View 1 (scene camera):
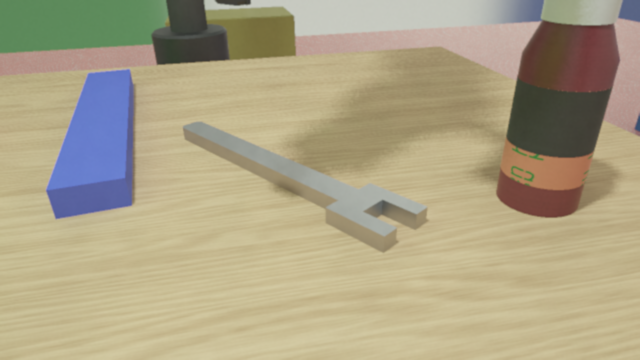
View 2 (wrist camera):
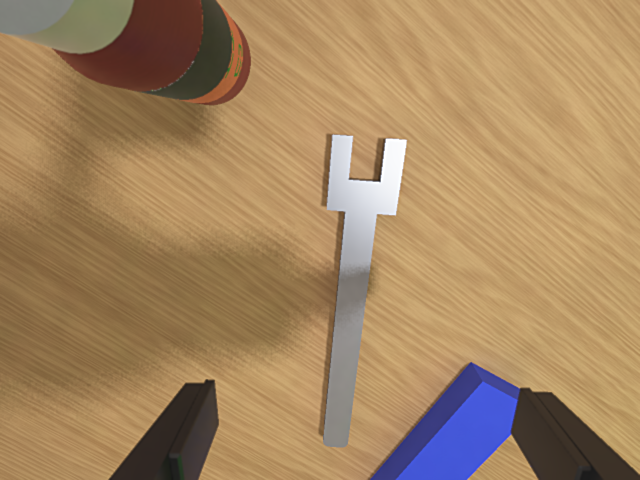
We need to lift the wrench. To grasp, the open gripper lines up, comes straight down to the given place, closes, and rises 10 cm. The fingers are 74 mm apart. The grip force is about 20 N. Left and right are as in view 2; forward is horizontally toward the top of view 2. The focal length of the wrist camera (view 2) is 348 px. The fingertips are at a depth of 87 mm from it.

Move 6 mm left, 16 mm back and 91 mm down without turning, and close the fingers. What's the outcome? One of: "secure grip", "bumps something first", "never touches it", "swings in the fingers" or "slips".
secure grip

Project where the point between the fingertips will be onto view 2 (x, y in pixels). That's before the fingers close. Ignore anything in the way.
(334, 297)

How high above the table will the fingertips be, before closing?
4 mm

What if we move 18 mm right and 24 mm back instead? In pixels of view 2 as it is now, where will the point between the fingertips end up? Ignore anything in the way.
(426, 477)

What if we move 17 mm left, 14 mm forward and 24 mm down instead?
(302, 307)

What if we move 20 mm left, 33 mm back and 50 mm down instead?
(301, 378)

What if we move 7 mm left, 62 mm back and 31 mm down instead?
(333, 473)
